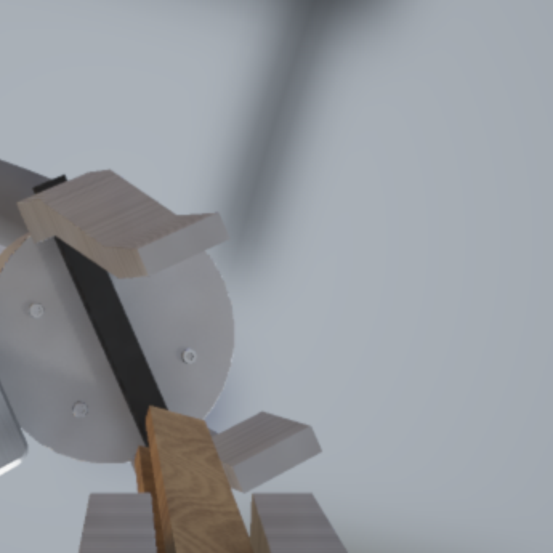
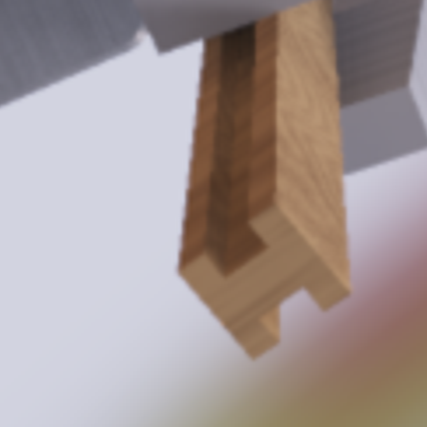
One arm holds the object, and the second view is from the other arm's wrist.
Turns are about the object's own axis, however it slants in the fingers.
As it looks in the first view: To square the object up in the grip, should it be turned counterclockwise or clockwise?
counterclockwise
